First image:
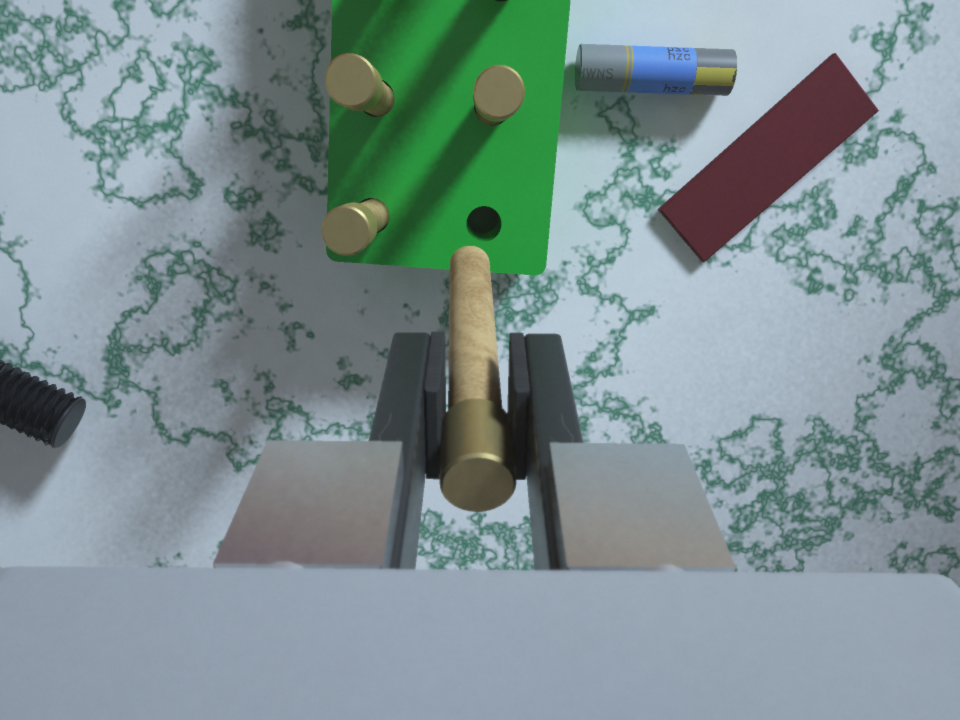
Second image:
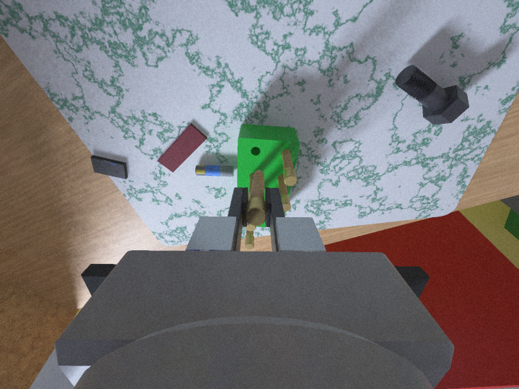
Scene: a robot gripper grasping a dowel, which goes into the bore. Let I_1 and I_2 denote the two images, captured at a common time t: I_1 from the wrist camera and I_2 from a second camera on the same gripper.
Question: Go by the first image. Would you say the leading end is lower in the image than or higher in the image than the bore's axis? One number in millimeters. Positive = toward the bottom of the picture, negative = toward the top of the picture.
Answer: +4.9
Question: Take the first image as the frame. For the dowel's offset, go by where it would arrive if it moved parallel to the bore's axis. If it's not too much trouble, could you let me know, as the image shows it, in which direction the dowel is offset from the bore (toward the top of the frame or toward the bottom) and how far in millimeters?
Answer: Toward the bottom of the frame, 4.9 mm
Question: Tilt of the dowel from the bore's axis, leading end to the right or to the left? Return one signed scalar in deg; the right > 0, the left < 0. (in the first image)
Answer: -1
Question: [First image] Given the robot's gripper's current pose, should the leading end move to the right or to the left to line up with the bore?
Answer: Right
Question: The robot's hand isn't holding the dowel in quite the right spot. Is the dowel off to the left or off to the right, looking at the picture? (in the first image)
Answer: It's off to the left.
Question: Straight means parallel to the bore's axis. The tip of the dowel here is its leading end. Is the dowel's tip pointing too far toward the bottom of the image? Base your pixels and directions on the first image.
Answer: No
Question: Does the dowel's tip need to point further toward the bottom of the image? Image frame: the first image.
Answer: Yes
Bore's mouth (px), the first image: x=483, y=223
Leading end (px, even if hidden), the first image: x=469, y=262
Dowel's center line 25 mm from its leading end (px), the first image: x=471, y=312
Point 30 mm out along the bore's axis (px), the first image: x=486, y=232
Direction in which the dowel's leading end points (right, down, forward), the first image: [-0.03, -0.52, 0.85]
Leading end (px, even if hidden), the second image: x=259, y=174
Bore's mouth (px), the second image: x=255, y=151
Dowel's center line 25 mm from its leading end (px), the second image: x=258, y=184
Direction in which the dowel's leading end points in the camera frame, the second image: [0.03, -0.38, 0.93]
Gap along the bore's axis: 52.8 mm
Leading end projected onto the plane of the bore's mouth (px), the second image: x=259, y=147
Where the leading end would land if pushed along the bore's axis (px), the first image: x=469, y=240
